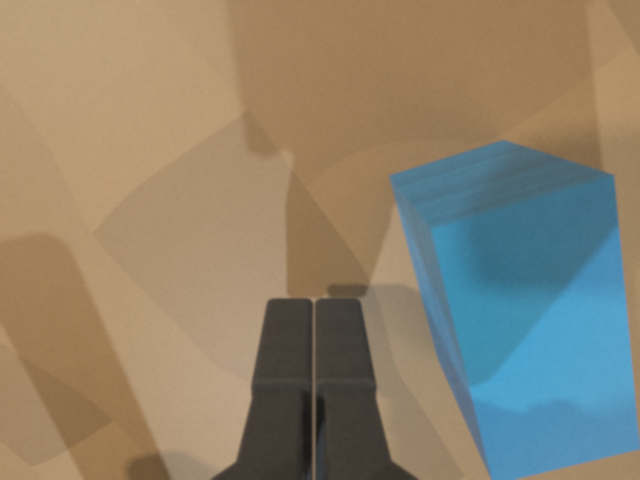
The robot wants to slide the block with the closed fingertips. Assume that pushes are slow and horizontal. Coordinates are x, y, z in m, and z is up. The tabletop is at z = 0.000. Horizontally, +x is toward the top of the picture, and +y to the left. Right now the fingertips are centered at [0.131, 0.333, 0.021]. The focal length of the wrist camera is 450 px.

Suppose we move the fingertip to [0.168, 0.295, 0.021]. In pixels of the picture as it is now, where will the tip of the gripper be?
[495, 190]

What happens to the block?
It slides, and turns clockwise by about 35° (seen from above).

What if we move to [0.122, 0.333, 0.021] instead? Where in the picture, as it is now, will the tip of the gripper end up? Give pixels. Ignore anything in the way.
[314, 380]
